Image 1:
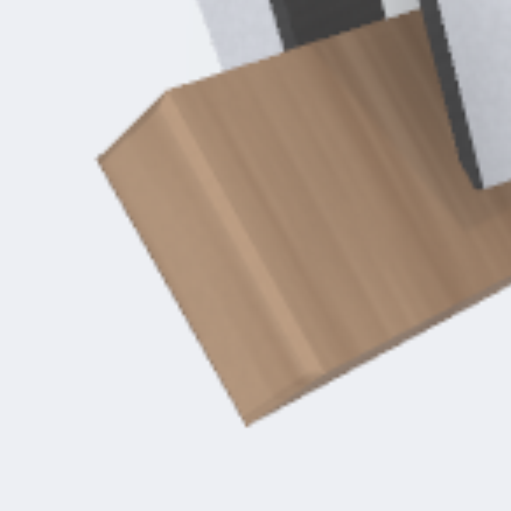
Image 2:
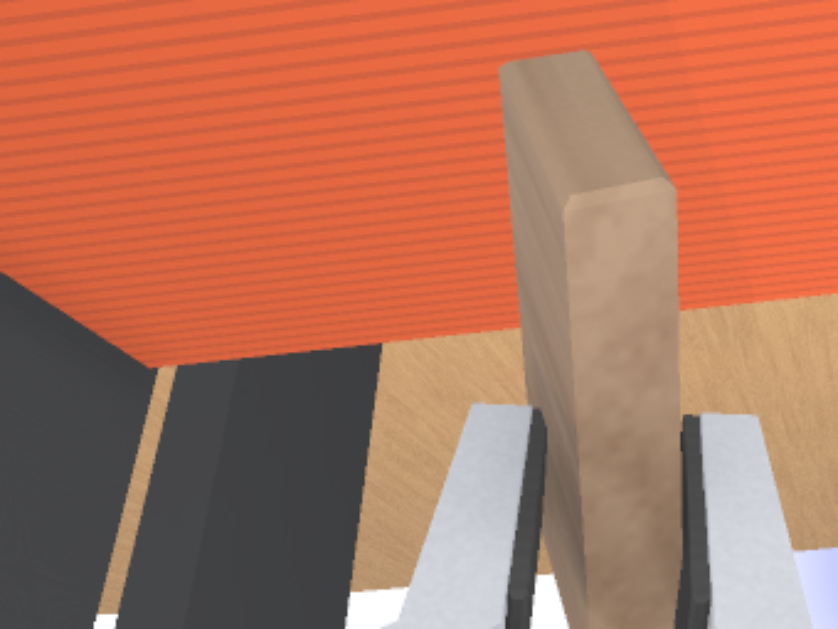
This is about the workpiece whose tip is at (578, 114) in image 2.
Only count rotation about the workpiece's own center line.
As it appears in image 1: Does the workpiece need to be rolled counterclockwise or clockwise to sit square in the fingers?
Clockwise

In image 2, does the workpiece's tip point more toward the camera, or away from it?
Toward
